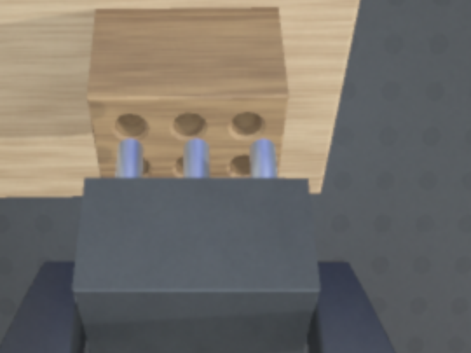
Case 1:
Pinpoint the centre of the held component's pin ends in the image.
(196, 171)

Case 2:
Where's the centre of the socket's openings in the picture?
(189, 148)

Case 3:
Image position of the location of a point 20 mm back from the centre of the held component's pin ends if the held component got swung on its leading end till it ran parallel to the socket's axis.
(198, 256)

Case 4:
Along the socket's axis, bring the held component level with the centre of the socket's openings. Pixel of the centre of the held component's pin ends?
(195, 111)

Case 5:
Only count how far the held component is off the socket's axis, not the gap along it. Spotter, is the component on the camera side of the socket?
Yes

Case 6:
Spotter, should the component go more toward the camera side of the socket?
No

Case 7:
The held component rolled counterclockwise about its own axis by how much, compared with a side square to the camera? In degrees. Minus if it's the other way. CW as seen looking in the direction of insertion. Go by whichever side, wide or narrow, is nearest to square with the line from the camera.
0.0

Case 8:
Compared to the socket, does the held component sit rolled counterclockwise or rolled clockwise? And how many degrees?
0.4° clockwise
